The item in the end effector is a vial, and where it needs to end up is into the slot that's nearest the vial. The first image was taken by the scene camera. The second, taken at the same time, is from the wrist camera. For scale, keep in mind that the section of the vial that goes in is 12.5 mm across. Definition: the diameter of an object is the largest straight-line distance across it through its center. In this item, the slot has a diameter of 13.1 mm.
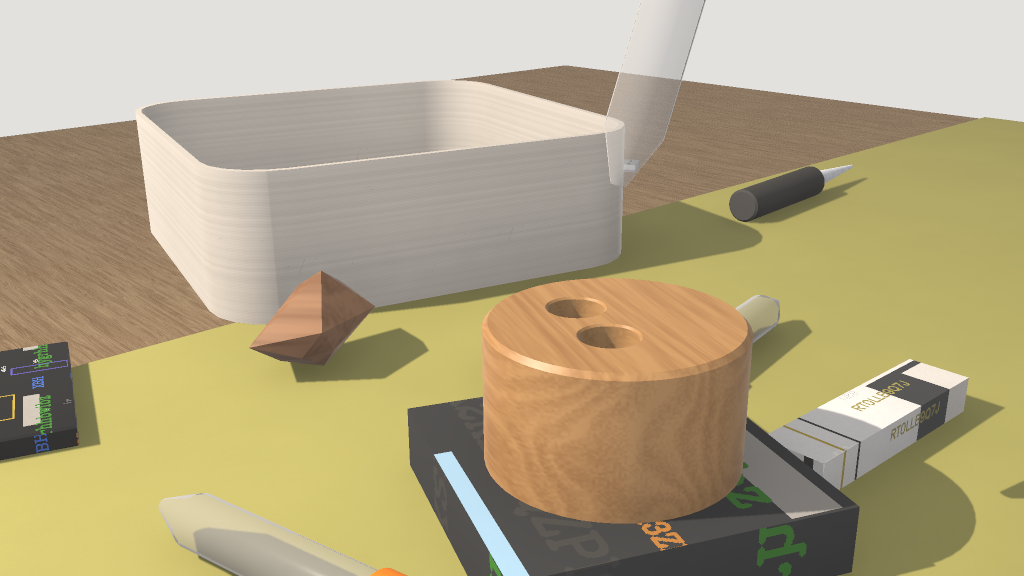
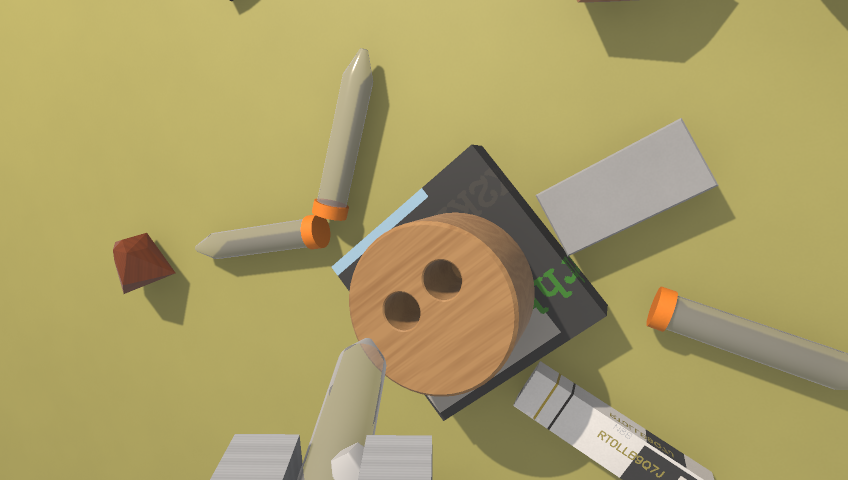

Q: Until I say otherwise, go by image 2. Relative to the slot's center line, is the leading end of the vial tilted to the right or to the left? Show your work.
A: Leading end at (367, 342)
30 mm back along its center line: (350, 411)
If it were straight, that would be at (308, 384)
The difference has a component of 37.3 px to the right
At about 4.0 px/mm, that's 37.3 / 4.0 = 9.3 mm
Its rear end leans asin(9.3 / 30) = 18° that way, so its leading end points to the left
=> left
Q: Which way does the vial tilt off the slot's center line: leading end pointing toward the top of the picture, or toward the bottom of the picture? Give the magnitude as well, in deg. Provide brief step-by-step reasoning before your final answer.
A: Leading end at (367, 342)
30 mm back along its center line: (350, 411)
If it were straight, that would be at (308, 384)
The difference has a component of 24.0 px toward the bottom of the picture
At about 4.26 px/mm, that's 24.0 / 4.26 = 5.6 mm
Its rear end leans asin(5.6 / 30) = 11° that way, so its leading end points toward the top of the picture
=> up, 11°
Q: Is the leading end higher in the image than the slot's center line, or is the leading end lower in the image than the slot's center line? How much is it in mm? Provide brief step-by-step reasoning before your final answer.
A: Leading end at (367, 342), slot at (401, 311)
Gap along the axis ≈ 31.8 mm
Pushed straight in, it lands at (410, 312)
Its miss has a component of 0.3 px toward the bottom of the picture
Scale that way ≈ 2.92 px/mm
Offset = 0.3 / 2.92 = 0.1 mm
=> lower, 0.1 mm
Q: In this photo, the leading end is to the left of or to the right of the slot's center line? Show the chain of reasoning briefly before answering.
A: Leading end at (367, 342), slot at (401, 311)
Gap along the axis ≈ 31.8 mm
Pushed straight in, it lands at (410, 312)
Its miss has a component of 8.7 px to the right
Scale that way ≈ 2.81 px/mm
Offset = 8.7 / 2.81 = 3.1 mm
=> right
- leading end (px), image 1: (617, 185)
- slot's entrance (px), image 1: (609, 335)
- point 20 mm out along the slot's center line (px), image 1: (611, 245)
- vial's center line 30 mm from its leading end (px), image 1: (660, 41)
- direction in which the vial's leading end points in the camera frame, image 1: [-0.28, 0.96, 0.10]
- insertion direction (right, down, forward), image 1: [0.00, 0.94, 0.33]
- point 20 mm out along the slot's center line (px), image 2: (375, 328)
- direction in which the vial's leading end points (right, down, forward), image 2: [0.03, -0.33, 0.94]
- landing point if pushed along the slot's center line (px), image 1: (613, 330)
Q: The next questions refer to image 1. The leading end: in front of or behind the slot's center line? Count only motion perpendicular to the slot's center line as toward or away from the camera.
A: behind
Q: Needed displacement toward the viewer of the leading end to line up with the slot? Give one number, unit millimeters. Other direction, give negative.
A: 3.0
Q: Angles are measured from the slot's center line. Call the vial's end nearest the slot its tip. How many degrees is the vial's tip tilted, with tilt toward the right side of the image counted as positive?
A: -15°
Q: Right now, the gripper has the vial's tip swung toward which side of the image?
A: Left
